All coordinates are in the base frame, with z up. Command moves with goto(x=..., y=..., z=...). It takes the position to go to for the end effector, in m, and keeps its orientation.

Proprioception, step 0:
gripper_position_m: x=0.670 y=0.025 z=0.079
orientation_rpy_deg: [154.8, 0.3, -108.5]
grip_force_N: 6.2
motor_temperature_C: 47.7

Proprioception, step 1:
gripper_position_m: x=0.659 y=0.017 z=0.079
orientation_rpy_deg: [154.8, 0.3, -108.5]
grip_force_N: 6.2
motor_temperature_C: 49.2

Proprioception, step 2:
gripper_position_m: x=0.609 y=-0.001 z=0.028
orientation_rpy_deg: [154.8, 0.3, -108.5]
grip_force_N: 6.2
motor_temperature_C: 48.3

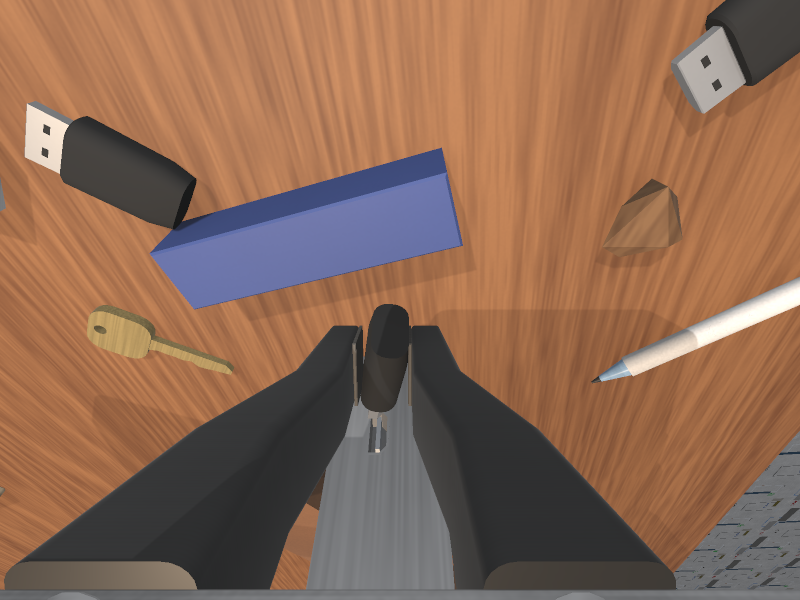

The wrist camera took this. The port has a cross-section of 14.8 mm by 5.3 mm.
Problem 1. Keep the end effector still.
goto(x=0.609, y=-0.001, z=0.028)

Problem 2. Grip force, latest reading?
6.2 N
